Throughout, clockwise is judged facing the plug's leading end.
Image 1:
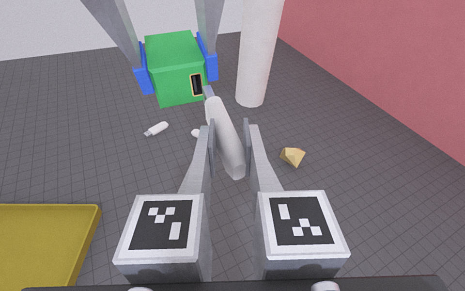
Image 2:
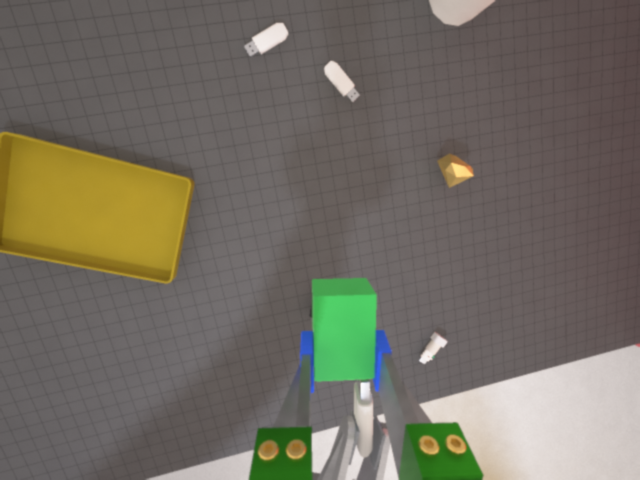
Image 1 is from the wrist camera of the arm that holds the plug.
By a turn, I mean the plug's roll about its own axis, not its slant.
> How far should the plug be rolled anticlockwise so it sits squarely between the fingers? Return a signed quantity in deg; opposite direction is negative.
-2.2
